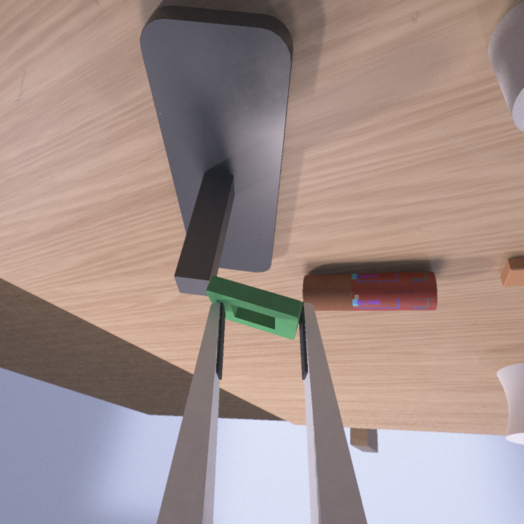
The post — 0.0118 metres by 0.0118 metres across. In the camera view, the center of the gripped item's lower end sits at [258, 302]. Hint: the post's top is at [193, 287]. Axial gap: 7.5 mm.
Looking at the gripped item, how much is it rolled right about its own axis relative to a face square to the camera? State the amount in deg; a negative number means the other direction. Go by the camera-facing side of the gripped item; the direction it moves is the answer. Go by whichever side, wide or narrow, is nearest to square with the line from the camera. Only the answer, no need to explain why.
-8.2
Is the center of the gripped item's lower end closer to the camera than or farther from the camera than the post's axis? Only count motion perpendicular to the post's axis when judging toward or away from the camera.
closer
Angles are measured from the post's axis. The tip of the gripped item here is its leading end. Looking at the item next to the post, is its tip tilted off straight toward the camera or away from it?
Its tip is tilted off toward the camera.
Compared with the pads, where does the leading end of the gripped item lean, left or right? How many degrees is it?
right, 17.9°
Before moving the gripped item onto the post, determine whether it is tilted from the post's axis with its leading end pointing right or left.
right
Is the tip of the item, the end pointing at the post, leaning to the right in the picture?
Yes
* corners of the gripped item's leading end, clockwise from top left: [211, 274], [303, 301], [297, 326], [223, 304]
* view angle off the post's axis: 63.9°
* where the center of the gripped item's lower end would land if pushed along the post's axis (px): [261, 281]
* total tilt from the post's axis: 13.4°
